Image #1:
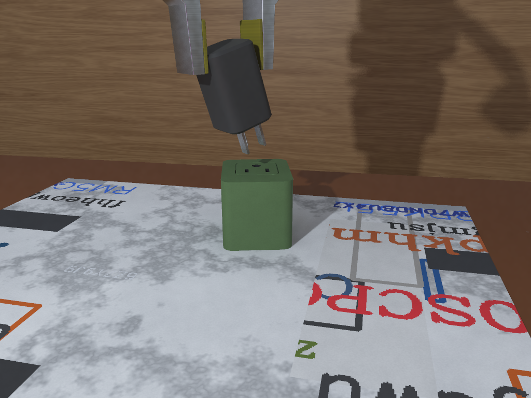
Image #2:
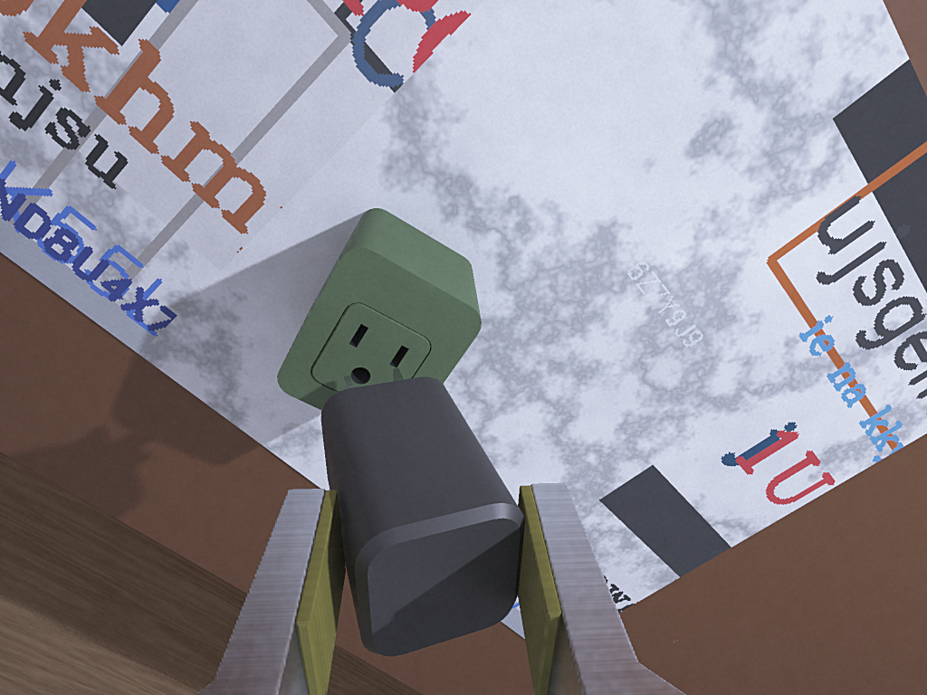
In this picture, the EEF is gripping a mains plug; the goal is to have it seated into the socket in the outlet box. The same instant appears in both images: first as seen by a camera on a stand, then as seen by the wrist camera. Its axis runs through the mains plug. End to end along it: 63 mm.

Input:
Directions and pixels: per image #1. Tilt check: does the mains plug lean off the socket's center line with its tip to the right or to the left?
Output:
Right
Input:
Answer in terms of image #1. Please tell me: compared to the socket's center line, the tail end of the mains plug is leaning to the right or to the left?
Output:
Left
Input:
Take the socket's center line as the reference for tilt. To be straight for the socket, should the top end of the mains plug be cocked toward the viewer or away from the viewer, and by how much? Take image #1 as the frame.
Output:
Away from the viewer, 9°
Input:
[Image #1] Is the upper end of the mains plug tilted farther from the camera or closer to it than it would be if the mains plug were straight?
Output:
closer
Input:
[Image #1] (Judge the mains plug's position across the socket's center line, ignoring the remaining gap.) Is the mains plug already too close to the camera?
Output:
No
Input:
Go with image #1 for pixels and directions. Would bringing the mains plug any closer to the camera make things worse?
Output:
No
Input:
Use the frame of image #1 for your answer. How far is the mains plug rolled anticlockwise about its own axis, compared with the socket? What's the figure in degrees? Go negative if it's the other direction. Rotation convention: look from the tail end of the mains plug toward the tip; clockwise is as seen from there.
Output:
+31
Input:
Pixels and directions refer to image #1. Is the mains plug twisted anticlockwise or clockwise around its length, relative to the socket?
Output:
Anticlockwise
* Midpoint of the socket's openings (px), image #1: [256, 168]
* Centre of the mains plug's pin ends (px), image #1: [250, 147]
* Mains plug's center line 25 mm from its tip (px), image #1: [238, 110]
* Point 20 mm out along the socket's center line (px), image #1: [256, 136]
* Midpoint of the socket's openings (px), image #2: [370, 360]
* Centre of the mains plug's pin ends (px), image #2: [372, 398]
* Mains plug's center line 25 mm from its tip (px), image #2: [394, 455]
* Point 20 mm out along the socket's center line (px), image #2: [362, 398]
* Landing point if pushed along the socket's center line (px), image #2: [377, 374]
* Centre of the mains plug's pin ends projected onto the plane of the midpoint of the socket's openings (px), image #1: [250, 167]
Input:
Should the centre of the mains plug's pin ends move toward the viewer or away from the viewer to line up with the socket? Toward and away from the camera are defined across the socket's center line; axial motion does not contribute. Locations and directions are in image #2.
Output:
Toward
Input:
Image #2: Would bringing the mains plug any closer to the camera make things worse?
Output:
No
